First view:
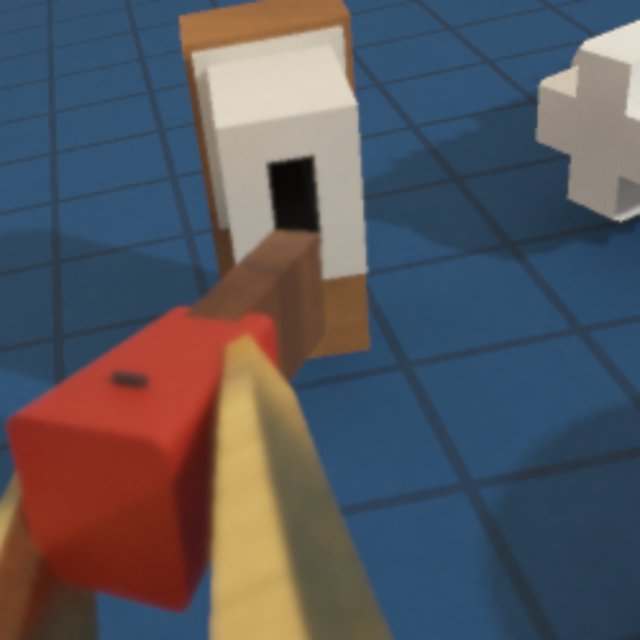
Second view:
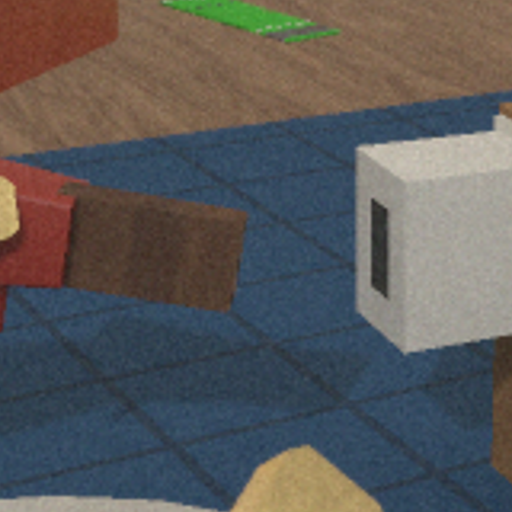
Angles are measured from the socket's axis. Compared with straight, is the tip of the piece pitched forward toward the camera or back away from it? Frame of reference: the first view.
The tip is pitched back away from the camera.
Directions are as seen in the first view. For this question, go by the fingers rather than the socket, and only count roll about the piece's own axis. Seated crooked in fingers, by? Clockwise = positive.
+29°
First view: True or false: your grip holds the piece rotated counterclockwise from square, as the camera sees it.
False
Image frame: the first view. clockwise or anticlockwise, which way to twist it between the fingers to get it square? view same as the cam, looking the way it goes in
anticlockwise
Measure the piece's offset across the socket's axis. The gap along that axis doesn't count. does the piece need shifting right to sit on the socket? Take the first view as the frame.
yes
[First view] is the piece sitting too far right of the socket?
no
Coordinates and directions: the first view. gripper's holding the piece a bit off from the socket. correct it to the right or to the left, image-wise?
to the right
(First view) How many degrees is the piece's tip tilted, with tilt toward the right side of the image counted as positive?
25°
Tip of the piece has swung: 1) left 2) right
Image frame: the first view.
2
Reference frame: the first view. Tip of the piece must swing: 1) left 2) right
1
